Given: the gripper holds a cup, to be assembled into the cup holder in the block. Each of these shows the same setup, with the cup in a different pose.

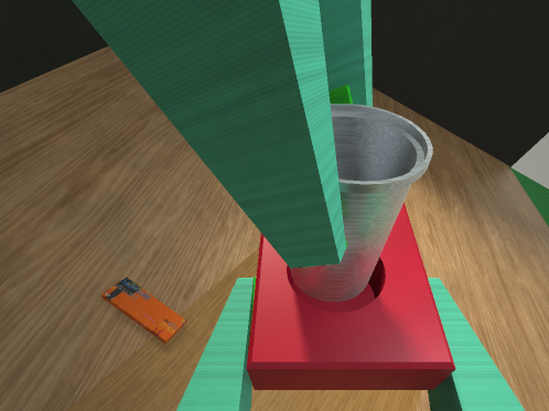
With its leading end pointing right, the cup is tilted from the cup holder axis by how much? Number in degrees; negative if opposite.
-2
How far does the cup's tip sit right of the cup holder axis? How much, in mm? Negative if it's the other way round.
-1.8
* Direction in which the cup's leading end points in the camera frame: [-0.03, 0.64, 0.77]

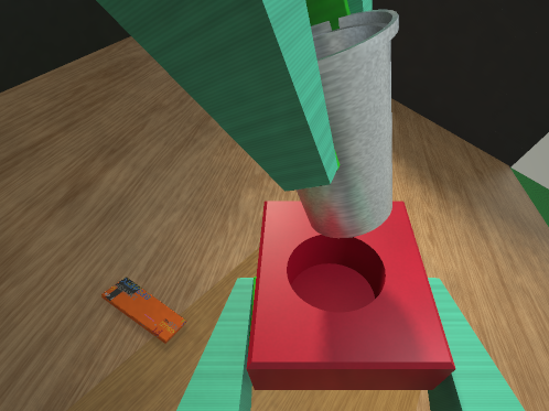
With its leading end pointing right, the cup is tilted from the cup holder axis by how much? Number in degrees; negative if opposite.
17
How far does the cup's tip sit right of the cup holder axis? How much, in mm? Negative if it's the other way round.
1.3
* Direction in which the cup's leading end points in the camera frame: [0.28, 0.67, 0.69]
